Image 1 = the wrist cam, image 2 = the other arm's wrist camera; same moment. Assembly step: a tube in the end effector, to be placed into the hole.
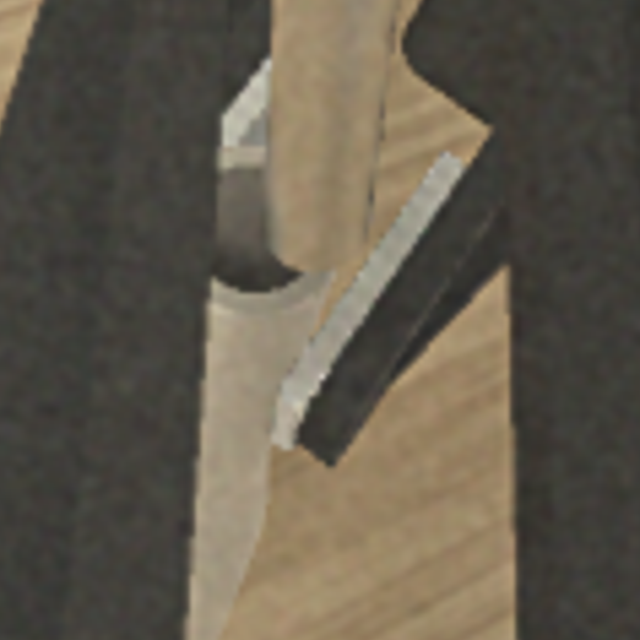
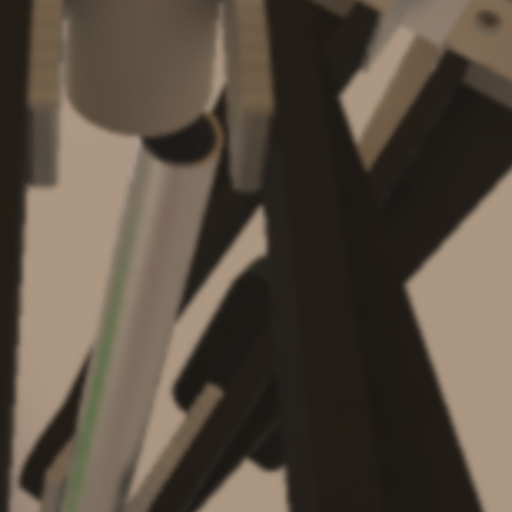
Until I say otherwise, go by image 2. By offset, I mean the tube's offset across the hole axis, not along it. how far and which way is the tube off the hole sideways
4.2 mm right
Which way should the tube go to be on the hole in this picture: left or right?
left
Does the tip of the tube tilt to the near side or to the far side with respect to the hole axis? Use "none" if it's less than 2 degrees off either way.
Near side
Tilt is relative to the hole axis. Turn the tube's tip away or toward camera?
away
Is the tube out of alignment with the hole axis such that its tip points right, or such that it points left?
Right
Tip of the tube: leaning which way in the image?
Right
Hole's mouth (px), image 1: (252, 227)
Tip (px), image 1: (315, 218)
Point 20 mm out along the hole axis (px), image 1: (300, 78)
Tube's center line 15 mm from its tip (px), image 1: (325, 109)
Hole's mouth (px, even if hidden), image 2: (138, 85)
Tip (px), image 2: (180, 133)
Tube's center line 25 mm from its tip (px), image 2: (144, 286)
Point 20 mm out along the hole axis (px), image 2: (130, 233)
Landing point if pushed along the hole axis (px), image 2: (183, 88)
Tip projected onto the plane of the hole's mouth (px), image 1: (301, 258)
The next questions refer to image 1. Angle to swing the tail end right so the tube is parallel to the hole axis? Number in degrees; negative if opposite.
7
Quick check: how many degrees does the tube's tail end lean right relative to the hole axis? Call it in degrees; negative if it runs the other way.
-7
